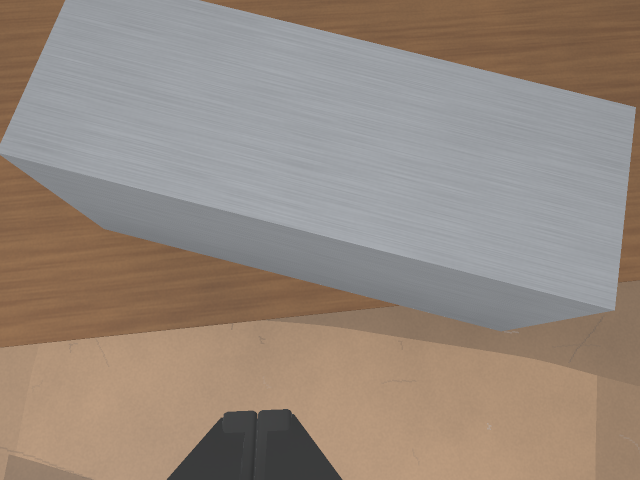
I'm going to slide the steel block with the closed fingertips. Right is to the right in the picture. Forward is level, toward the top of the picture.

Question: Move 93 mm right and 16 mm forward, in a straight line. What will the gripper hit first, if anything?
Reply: Nothing

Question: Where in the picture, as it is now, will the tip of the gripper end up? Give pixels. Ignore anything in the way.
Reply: [634, 354]

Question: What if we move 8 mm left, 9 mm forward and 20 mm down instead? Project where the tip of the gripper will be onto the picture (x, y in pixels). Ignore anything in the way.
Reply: [235, 381]

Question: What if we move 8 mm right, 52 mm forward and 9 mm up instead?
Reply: [295, 200]

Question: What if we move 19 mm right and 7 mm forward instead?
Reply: [338, 391]

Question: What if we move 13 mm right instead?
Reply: [315, 422]

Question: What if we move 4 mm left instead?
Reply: [240, 424]

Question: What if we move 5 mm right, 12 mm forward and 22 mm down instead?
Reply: [282, 369]
